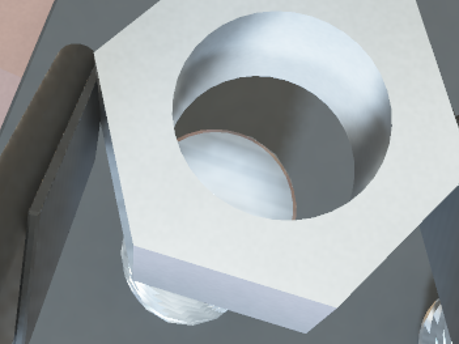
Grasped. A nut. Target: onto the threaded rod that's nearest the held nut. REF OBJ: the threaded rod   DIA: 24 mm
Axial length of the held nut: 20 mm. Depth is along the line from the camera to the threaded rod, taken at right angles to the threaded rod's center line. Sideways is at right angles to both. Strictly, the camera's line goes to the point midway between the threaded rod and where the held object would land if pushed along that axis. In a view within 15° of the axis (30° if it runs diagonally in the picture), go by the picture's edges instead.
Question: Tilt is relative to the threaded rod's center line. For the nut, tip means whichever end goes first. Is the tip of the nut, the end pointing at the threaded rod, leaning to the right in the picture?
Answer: Yes
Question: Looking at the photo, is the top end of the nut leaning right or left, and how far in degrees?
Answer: Left, 3.2°
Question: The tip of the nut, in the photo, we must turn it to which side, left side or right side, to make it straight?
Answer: left
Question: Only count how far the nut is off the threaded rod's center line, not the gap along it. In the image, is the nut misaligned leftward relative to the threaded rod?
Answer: No
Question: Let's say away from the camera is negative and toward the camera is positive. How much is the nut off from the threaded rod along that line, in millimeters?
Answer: -3.2 mm
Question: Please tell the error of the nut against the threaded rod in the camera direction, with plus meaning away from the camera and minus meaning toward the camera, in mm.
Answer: +3.2 mm
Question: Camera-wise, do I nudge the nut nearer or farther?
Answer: nearer
